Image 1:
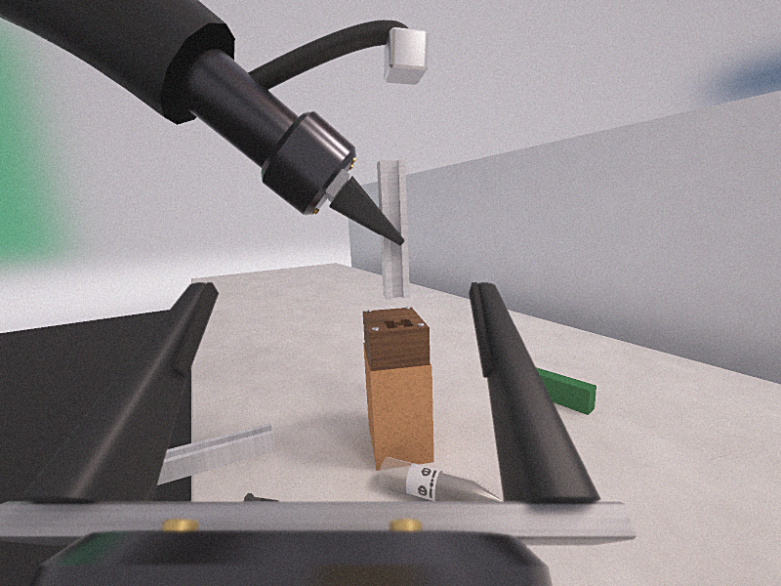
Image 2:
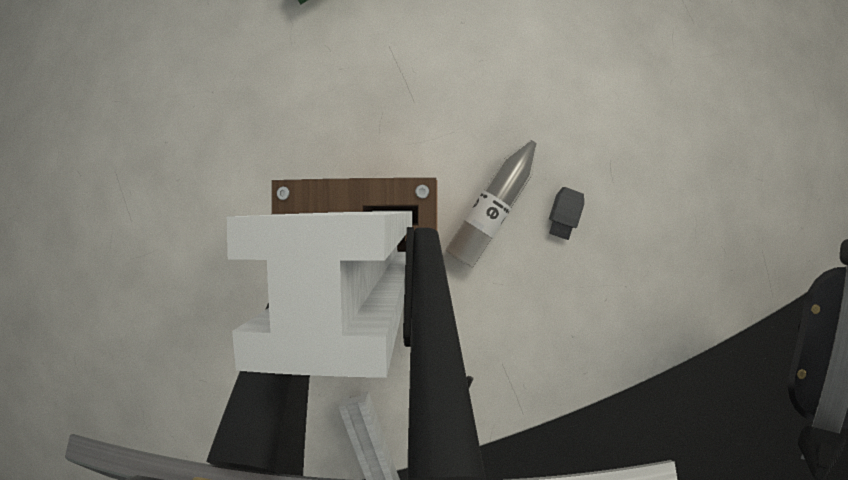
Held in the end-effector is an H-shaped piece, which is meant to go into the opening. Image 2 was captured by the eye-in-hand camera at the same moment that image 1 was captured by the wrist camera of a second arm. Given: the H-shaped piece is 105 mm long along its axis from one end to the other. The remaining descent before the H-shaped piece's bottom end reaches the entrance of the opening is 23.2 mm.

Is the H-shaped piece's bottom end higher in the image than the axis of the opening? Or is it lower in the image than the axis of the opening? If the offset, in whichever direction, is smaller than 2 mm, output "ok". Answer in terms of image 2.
ok
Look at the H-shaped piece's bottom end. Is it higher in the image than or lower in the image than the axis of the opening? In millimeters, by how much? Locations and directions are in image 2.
0.9 mm lower
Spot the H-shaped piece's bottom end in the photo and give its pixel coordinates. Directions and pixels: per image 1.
[396, 296]
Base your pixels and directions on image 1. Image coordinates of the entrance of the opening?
[398, 323]
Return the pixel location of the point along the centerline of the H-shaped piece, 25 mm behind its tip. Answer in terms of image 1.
[395, 266]
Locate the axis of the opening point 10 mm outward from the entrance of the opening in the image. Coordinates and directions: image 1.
[398, 311]
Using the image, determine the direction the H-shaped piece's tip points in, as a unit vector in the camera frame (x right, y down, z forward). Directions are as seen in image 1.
[0.04, 0.97, 0.22]
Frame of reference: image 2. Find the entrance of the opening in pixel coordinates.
[390, 233]
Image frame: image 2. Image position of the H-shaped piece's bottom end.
[384, 239]
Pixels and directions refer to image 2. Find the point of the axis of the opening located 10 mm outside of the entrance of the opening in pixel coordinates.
[388, 234]
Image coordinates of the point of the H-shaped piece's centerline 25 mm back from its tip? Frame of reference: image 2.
[376, 244]
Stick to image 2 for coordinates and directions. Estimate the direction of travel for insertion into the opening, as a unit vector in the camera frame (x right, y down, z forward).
[0.00, -0.07, 1.00]
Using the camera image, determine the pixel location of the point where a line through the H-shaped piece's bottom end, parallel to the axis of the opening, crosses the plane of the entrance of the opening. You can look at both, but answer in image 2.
[390, 235]
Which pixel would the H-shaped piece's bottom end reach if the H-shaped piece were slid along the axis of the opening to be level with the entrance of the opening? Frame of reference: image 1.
[397, 323]
